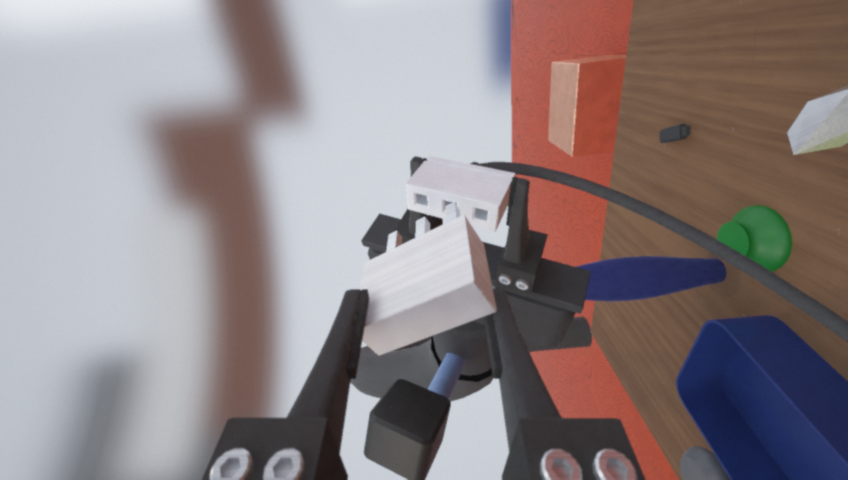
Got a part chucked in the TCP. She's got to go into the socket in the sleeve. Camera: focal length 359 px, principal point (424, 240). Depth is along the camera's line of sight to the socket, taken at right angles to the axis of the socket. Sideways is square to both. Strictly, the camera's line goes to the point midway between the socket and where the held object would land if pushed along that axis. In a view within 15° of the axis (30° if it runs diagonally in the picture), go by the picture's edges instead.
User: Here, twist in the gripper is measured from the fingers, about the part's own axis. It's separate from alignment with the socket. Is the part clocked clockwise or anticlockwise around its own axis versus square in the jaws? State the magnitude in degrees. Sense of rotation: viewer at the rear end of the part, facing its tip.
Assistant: anticlockwise, 30.8°
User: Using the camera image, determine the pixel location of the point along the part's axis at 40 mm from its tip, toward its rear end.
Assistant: (421, 307)
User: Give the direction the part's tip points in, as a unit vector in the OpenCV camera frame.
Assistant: [0.01, -0.62, 0.79]
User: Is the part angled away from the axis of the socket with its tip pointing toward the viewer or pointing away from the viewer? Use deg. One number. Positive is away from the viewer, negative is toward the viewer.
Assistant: 16.1
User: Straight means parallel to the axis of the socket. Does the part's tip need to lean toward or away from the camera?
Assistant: It needs to lean toward the camera.
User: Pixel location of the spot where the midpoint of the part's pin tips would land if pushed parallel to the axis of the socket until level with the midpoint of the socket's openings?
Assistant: (436, 202)
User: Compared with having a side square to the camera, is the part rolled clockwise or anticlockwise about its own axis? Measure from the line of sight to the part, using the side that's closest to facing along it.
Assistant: anticlockwise
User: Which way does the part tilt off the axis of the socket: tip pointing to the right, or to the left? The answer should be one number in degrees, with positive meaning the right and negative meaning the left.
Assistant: -19.1
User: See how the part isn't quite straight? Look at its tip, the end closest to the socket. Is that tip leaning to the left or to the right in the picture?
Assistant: Left
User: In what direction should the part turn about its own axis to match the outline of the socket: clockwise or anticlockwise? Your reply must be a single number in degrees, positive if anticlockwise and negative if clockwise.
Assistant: -30.8
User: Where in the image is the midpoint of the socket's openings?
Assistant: (450, 208)
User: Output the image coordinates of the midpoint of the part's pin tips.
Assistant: (423, 222)
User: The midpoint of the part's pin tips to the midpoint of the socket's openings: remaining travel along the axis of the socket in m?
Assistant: 0.0123 m
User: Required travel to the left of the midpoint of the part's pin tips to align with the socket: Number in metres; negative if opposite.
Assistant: -0.0053
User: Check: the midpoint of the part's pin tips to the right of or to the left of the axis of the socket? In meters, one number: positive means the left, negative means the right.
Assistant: 0.0053
